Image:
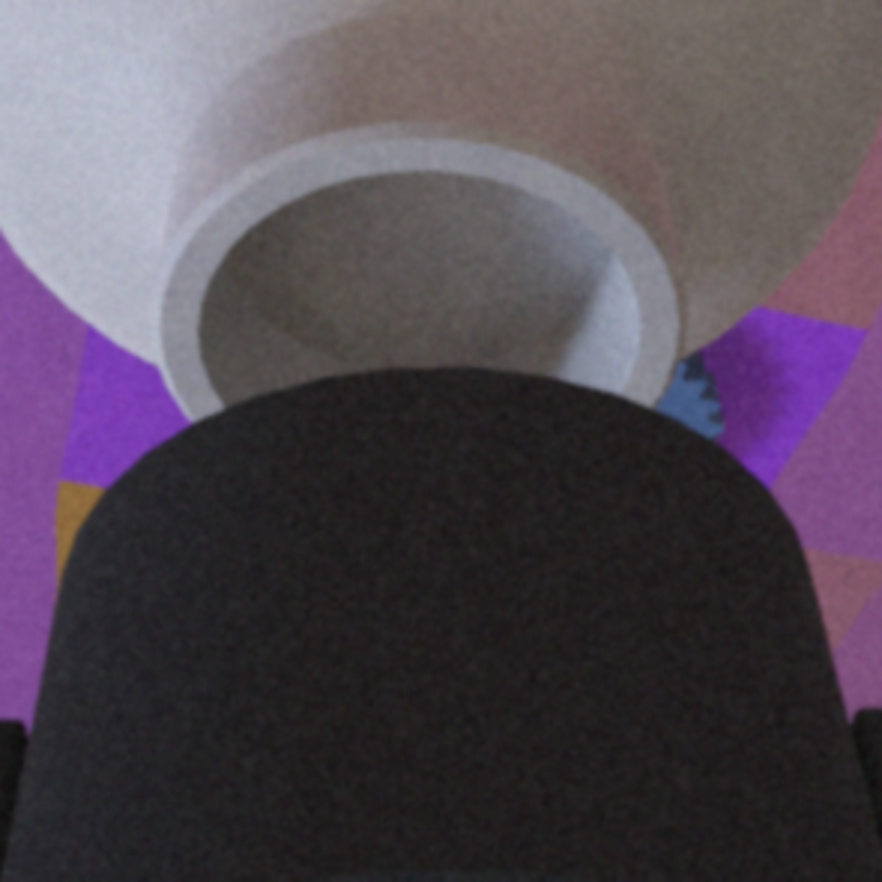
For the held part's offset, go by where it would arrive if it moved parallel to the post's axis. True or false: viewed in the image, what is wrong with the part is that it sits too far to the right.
True

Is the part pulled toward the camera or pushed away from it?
pulled

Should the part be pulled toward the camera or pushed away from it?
pushed

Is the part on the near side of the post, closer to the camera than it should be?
Yes
